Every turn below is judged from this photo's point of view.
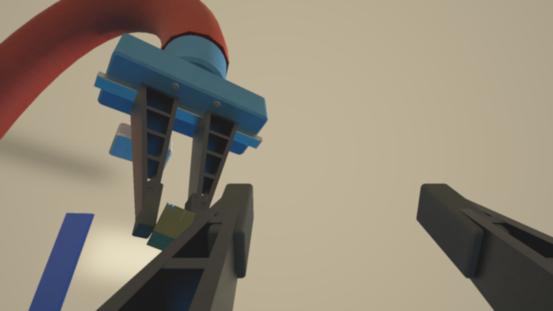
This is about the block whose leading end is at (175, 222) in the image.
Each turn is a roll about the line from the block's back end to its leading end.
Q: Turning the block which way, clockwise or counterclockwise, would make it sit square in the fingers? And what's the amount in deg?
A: Counterclockwise, 11 deg
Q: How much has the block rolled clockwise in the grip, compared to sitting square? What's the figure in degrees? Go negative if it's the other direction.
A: 11
